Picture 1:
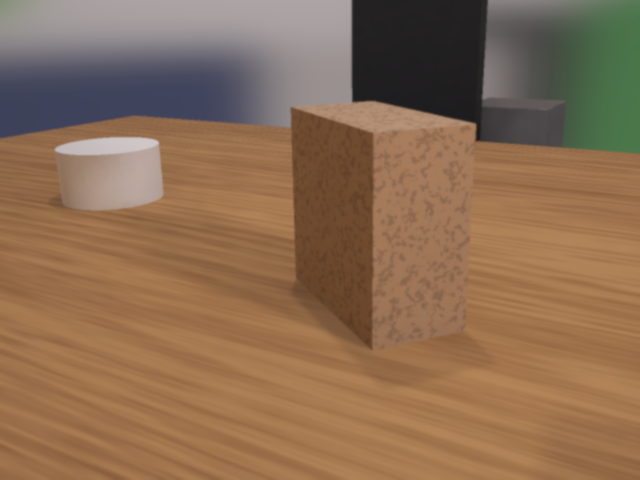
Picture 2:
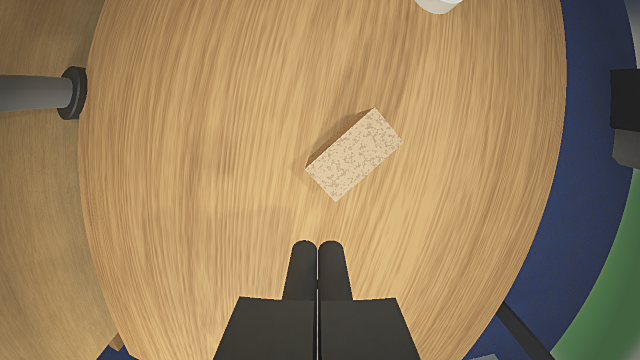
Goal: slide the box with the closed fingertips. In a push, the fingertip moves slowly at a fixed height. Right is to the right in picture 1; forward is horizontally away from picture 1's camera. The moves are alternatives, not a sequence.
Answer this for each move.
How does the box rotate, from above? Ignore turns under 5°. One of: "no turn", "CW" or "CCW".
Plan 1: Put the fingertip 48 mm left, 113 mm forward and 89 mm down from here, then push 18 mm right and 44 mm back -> CW
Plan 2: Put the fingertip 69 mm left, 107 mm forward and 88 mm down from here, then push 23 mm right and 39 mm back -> no turn
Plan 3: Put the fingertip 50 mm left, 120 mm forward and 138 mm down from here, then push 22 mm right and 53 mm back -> CW
